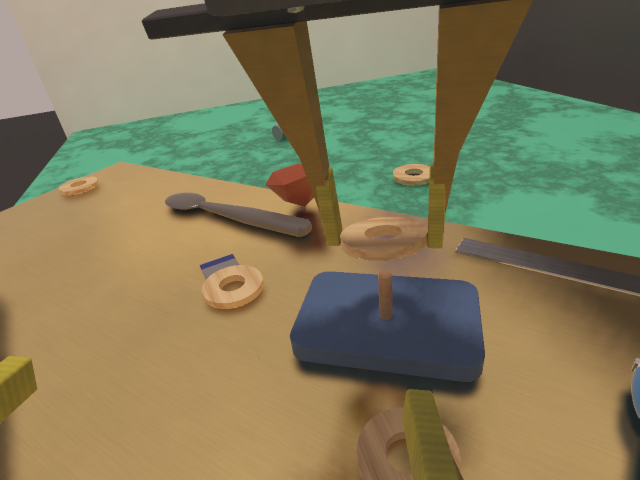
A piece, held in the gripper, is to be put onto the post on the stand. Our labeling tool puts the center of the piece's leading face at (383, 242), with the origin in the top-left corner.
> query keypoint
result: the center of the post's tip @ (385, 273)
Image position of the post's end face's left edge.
(379, 274)

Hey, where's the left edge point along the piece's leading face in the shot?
(341, 244)

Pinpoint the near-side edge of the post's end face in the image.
(385, 277)

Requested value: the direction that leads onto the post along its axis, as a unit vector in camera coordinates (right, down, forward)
[0.10, 0.84, 0.53]

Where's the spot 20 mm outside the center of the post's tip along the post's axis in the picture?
(384, 236)

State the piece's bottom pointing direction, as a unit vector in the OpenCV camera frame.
[0.13, 0.92, 0.38]

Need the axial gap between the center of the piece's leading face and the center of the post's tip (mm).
18 mm

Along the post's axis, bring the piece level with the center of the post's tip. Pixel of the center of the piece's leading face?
(384, 276)

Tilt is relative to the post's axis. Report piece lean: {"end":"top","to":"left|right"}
{"end":"top","to":"left"}

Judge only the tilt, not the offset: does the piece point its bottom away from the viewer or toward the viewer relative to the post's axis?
Toward

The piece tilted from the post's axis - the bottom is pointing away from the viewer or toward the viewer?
Toward

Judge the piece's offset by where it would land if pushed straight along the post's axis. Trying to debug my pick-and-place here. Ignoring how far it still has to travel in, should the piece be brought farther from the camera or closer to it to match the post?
Farther
